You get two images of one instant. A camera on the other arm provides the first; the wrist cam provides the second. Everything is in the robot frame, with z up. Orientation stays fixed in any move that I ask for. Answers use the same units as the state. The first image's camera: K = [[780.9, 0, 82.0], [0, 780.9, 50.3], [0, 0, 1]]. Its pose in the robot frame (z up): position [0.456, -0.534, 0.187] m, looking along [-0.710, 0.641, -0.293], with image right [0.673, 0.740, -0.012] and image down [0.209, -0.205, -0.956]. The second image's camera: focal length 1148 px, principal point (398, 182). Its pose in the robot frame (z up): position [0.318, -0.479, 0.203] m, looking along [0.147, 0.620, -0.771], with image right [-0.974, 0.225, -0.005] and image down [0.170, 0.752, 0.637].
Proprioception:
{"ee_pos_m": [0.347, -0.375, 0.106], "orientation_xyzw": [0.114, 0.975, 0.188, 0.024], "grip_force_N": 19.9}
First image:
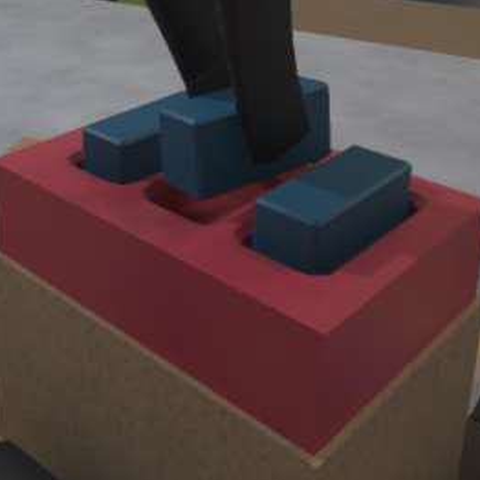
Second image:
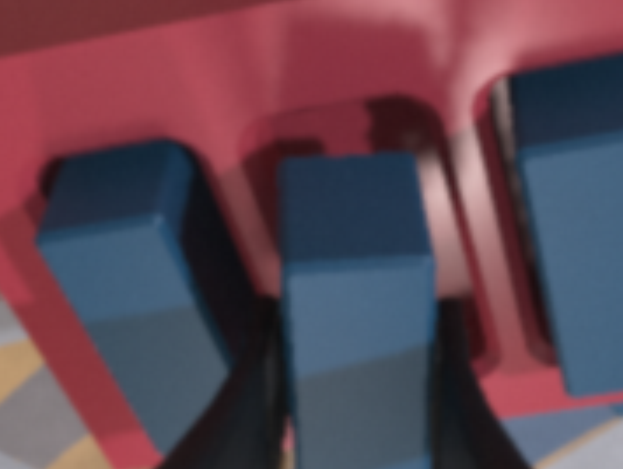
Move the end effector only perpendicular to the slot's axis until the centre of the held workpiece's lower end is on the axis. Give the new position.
[0.343, -0.375, 0.106]
